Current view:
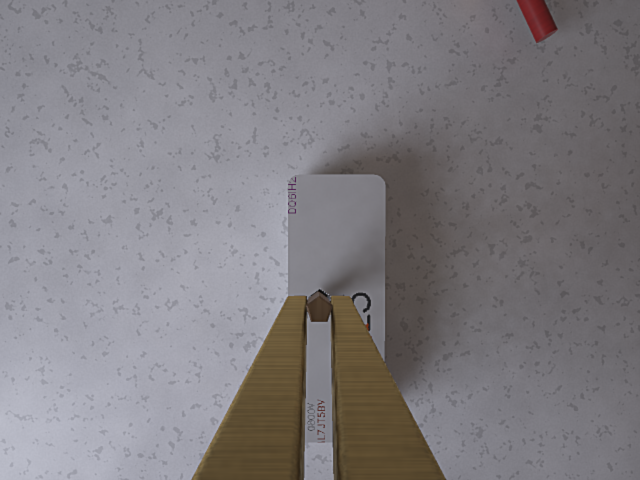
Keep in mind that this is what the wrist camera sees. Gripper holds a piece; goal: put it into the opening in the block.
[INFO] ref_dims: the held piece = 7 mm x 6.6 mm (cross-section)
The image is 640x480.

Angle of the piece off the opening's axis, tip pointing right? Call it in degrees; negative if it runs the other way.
0

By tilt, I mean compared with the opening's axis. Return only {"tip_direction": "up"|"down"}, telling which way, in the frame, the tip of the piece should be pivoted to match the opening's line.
{"tip_direction": "up"}

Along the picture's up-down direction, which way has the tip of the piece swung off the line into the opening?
Downward

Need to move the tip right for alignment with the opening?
Yes

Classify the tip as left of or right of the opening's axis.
Left
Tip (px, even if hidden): (318, 301)
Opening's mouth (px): (319, 300)
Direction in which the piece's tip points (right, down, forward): [-0.01, 0.13, 0.99]

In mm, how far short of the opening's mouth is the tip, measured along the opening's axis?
Can't tell exactly when looking along the axis: probably 0 to 4 mm. A look from the side would settle it.
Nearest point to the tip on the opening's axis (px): (319, 301)
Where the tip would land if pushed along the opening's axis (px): (318, 300)
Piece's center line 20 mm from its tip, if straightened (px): (318, 316)
